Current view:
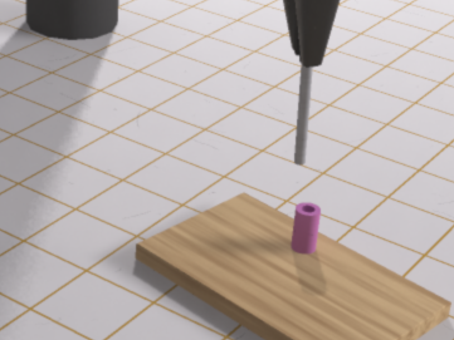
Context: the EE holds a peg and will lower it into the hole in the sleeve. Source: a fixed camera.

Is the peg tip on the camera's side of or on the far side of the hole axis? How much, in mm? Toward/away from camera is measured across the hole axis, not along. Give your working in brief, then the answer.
Tip at (299, 162), hole at (308, 208)
Gap along the axis ≈ 21.4 mm
Pushed straight in, it lands at (293, 213)
Its miss has a component of 6.1 px towards the camera
Scale that way ≈ 1.37 px/mm
Offset = 6.1 / 1.37 = 4.5 mm
So: Camera's side, 4.5 mm
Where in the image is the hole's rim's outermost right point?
(315, 209)
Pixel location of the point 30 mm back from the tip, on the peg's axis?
(305, 88)
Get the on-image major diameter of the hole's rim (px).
14 px
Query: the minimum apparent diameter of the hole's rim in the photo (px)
7 px
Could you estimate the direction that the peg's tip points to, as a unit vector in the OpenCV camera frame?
[-0.01, 0.89, 0.46]
